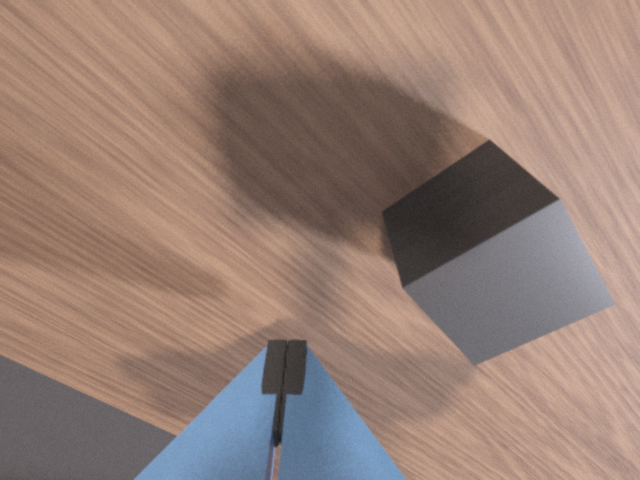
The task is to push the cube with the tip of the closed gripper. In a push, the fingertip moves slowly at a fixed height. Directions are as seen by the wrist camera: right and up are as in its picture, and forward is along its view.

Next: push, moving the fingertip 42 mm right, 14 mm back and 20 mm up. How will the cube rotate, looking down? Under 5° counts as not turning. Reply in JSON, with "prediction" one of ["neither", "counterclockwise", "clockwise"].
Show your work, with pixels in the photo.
The push goes from (288, 348) to (447, 287).
In the photo, it goes mostly right.
The center of mass is at (482, 251).
The push's line passes below the center of mass.
Pushing right, below the center of mass, turns it counterclockwise.
Answer: {"prediction": "counterclockwise"}

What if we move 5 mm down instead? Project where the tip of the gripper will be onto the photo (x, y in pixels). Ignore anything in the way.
(288, 365)
